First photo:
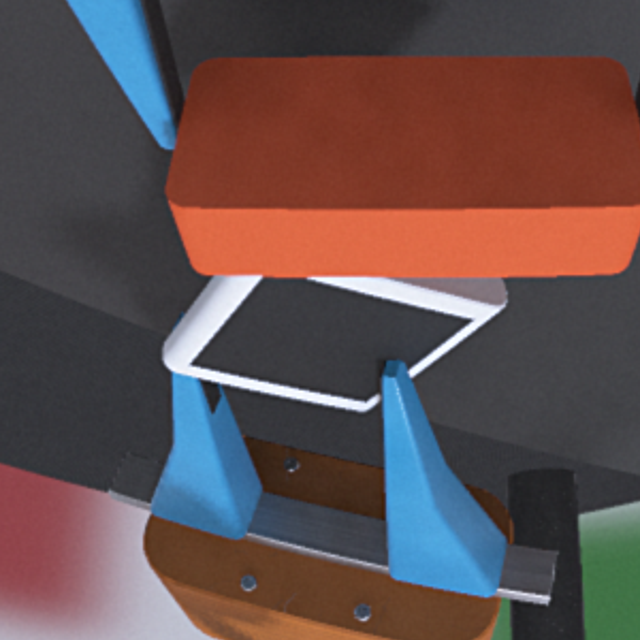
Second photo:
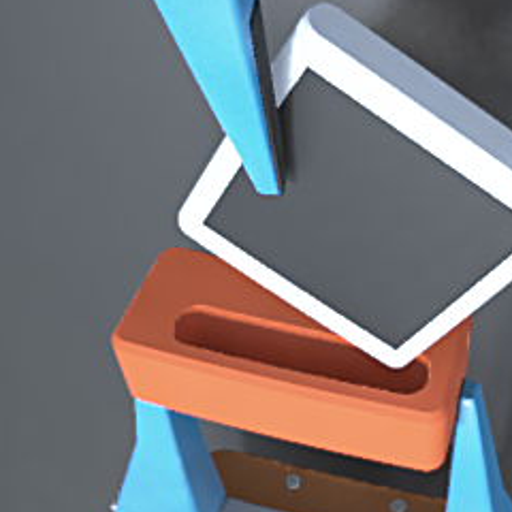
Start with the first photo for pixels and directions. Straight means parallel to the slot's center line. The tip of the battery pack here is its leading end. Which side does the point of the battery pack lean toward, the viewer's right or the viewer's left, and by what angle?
The viewer's right, 31°
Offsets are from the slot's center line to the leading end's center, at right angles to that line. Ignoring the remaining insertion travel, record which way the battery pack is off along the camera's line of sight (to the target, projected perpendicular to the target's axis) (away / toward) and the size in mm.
Away, 4 mm
